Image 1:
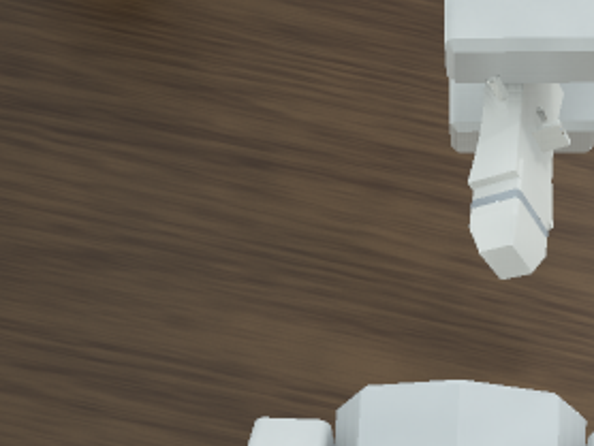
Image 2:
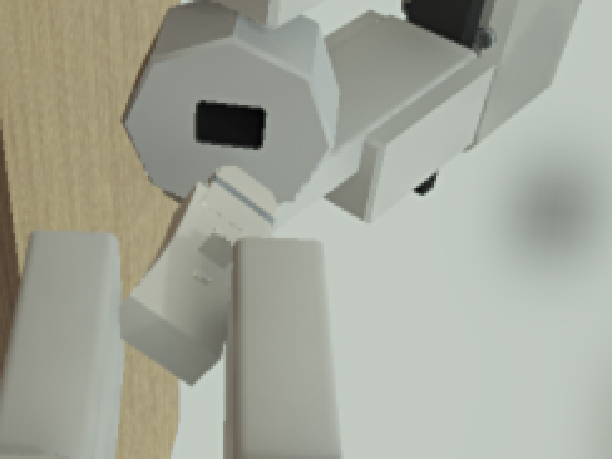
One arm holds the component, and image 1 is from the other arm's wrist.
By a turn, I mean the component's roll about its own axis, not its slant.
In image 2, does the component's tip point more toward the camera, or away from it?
away
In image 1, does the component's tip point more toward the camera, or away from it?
toward
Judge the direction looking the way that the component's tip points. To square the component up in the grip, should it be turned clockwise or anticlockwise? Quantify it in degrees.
30 deg anticlockwise
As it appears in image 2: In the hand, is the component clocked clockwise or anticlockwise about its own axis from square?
clockwise
